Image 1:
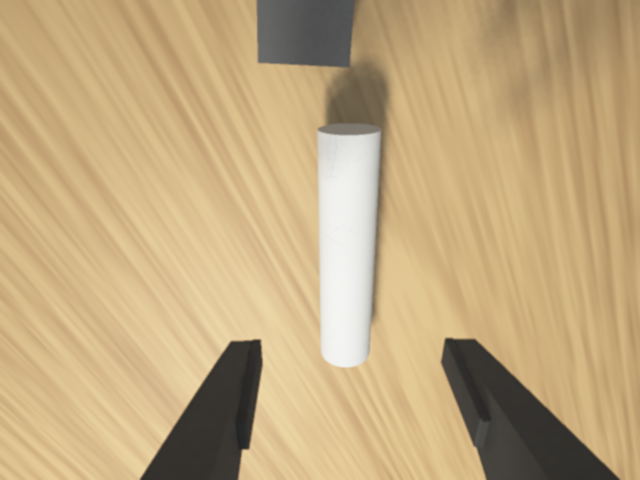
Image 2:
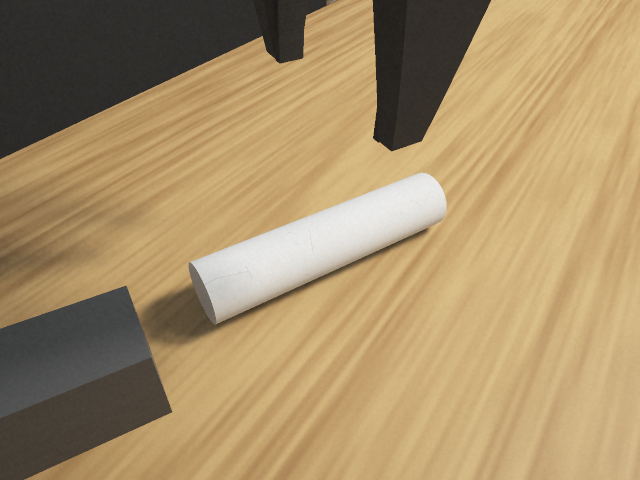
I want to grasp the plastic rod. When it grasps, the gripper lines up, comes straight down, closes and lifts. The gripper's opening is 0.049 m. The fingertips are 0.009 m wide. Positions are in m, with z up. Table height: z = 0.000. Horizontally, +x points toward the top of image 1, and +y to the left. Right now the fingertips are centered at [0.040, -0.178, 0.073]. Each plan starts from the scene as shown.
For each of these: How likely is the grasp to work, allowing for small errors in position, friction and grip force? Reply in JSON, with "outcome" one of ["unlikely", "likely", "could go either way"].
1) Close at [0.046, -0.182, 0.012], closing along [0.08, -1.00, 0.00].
{"outcome": "could go either way"}
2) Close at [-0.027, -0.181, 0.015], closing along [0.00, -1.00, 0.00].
{"outcome": "unlikely"}
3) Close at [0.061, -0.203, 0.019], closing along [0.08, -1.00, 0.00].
{"outcome": "unlikely"}
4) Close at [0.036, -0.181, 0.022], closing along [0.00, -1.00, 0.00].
{"outcome": "unlikely"}
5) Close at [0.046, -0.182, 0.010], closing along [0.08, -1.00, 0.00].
{"outcome": "likely"}
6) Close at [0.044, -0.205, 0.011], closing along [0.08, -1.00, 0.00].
{"outcome": "unlikely"}
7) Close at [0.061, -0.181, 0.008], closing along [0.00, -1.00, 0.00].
{"outcome": "likely"}
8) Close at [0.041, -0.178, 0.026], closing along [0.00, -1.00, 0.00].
{"outcome": "unlikely"}
